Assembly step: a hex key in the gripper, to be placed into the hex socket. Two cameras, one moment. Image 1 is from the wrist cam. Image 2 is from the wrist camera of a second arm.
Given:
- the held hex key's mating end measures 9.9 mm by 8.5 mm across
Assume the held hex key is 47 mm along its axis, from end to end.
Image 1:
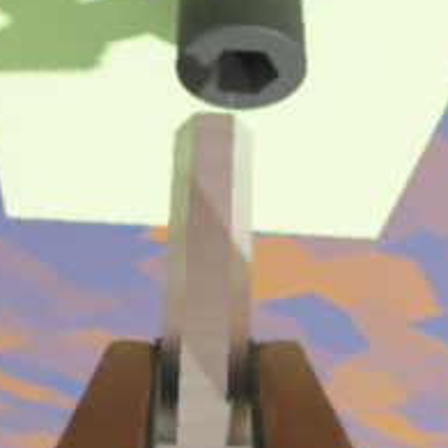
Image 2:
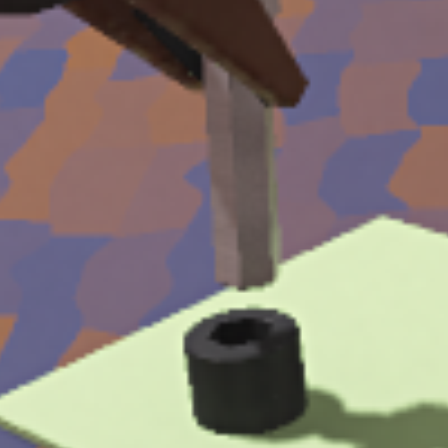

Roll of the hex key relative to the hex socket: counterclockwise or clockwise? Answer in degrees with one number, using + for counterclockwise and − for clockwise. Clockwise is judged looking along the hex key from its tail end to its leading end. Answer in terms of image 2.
+5

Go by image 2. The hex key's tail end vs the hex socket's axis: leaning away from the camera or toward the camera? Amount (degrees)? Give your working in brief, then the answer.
Leading end at [248, 280]
20 mm back along its center line: [241, 149]
If it were straight, that would be at [231, 152]
The difference has a component of 2.1 px away from the camera
At about 2.46 px/mm, that's 2.1 / 2.46 = 0.9 mm
Its tail end leans asin(0.9 / 20) = 3° that way, so its leading end points toward the camera
Final answer: 3 deg away

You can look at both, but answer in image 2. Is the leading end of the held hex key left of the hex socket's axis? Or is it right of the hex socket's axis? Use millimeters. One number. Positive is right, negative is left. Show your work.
Leading end at [248, 280], hex socket at [240, 331]
Gap along the axis ≈ 9.3 mm
Pushed straight in, it lands at [256, 337]
Its miss has a component of 14.9 px right
Scale that way ≈ 6.77 px/mm
Offset = 14.9 / 6.77 = 2.2 mm
Final answer: +2.2

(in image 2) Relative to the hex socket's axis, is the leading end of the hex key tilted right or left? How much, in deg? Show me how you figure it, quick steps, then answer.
Leading end at [248, 280]
20 mm back along its center line: [241, 149]
If it were straight, that would be at [231, 152]
The difference has a component of 10.3 px right
At about 7.05 px/mm, that's 10.3 / 7.05 = 1.5 mm
Its tail end leans asin(1.5 / 20) = 4° that way, so its leading end points left
Final answer: 4 deg left

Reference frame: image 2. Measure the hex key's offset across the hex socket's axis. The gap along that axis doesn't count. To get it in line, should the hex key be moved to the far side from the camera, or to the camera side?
To the far side from the camera, 2.7 mm.

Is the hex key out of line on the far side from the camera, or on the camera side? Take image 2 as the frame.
On the camera side, 2.7 mm.
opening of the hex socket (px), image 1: [241, 72]
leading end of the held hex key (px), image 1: [213, 127]
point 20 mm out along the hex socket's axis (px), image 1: [242, 203]
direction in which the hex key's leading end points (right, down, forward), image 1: [0.04, -0.92, 0.38]
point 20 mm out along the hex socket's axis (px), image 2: [223, 207]
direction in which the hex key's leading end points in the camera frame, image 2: [0.04, 0.93, 0.37]
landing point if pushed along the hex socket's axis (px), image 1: [214, 70]

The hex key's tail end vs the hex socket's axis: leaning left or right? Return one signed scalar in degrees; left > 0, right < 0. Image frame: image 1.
+1
